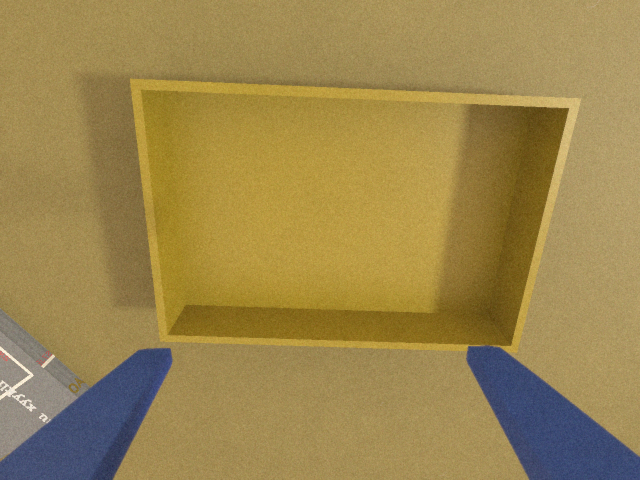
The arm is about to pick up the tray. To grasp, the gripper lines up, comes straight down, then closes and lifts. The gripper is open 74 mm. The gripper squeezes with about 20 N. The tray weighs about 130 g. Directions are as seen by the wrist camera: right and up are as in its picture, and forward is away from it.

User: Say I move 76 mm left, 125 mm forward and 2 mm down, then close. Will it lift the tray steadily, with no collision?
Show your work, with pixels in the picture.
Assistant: Open fingertips: (119, 294) and (250, 293)
Their height above the table: 7 mm
Way in: clear.
The fingers overlap it by 27 mm from their tips.
Width at the pads: 3 mm
Once gripped, the pads press on it head-on.
Weight: about 130 g
Center of mass: (344, 217), 103 mm horizontally from the middle of where it's gripped
The pads can hold that.
Answer: Yes.
